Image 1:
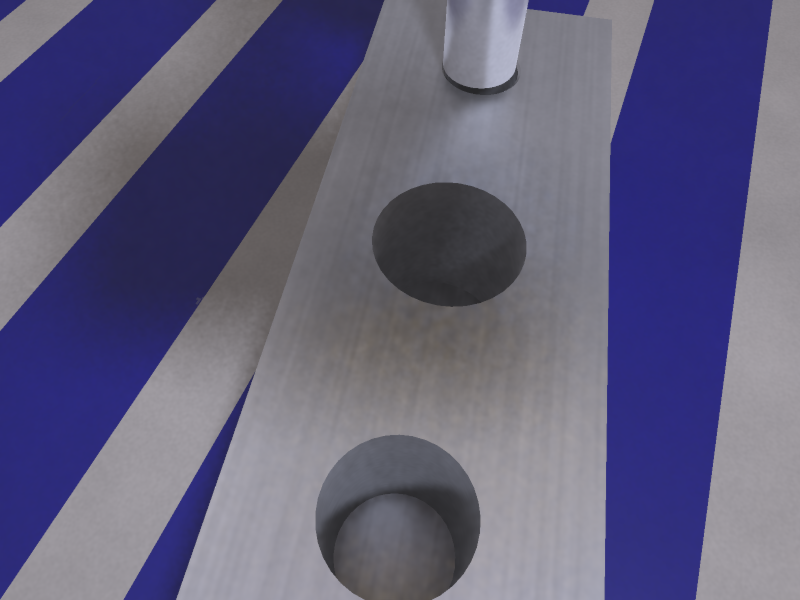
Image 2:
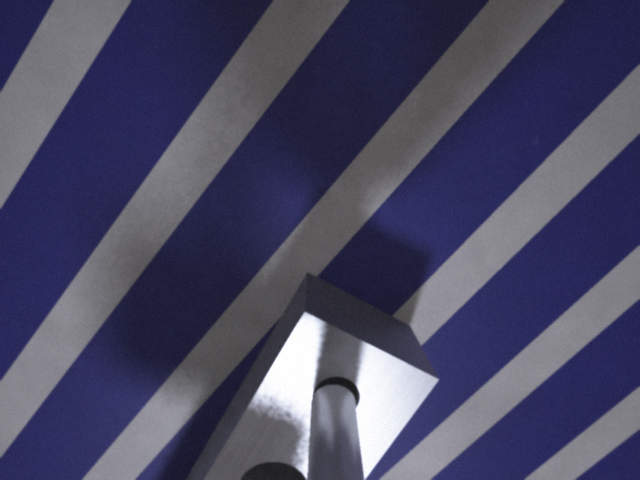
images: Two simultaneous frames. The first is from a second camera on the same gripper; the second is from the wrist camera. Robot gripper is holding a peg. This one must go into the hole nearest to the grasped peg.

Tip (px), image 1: (479, 63)
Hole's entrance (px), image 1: (481, 68)
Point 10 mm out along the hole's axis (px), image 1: (489, 17)
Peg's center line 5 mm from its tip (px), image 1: (482, 38)
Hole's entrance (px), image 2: (336, 397)
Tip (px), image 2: (333, 403)
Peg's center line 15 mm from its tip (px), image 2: (334, 447)
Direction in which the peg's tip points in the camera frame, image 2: [0.01, -0.26, 0.97]
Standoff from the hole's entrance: 1.7 mm
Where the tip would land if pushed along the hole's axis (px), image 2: (333, 399)
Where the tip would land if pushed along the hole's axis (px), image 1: (478, 71)

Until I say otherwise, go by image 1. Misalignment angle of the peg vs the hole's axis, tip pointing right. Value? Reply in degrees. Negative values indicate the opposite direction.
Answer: +1

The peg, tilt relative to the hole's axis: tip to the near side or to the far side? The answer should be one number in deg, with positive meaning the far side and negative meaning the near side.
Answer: +1

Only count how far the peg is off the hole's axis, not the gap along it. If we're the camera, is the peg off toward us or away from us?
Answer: toward us

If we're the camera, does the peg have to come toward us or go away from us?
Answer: away from us

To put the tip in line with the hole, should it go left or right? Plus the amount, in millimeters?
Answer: 0.5 mm right
